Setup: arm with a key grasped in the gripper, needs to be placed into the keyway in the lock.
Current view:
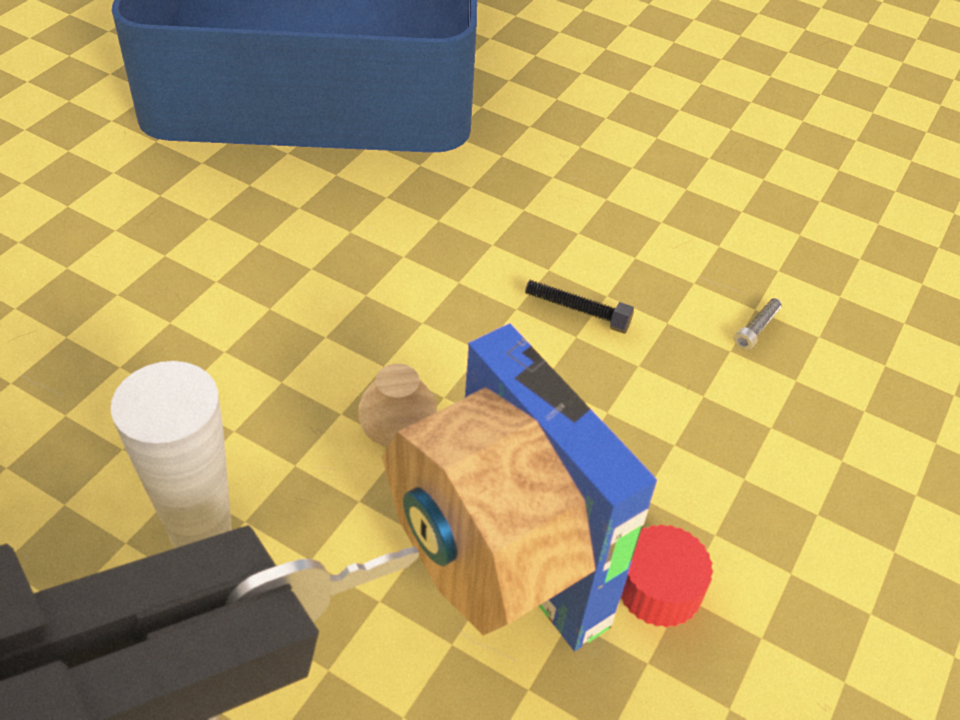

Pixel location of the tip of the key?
[417, 552]
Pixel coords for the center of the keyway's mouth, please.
[423, 530]
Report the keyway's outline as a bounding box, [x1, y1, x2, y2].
[420, 517, 426, 542]
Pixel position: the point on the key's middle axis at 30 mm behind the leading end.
[305, 593]
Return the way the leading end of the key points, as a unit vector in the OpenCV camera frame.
[0.88, -0.25, 0.41]
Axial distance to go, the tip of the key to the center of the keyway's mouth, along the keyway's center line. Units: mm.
3.2 mm
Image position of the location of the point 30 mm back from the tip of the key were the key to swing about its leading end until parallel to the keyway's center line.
[312, 611]
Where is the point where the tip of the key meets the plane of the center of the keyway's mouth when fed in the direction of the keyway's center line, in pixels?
[427, 546]
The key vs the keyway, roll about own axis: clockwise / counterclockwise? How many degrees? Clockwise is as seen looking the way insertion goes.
Counterclockwise, 4°
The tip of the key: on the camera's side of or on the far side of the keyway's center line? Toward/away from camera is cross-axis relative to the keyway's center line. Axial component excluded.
Far side
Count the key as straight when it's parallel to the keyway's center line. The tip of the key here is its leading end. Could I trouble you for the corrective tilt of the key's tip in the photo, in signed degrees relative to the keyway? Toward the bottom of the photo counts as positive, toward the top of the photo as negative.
-9°
